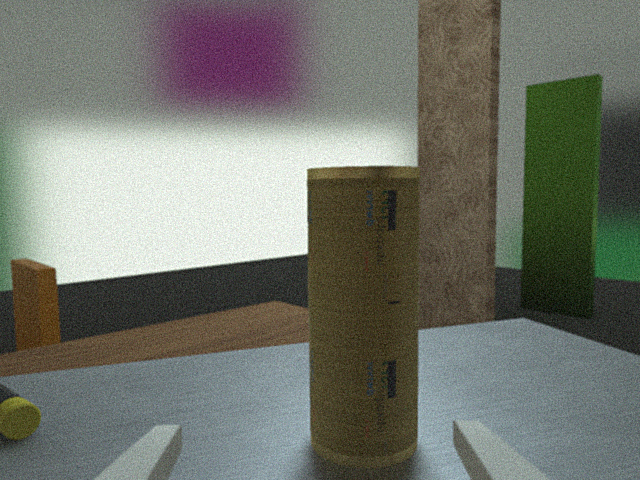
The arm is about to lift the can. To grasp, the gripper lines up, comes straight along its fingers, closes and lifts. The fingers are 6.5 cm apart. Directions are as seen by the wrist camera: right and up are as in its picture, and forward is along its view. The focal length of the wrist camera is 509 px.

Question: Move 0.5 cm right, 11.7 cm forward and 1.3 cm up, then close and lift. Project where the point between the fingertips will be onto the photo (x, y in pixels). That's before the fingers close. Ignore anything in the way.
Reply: (329, 311)

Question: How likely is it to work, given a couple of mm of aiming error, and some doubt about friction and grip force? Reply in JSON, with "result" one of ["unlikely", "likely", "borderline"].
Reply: {"result": "unlikely"}
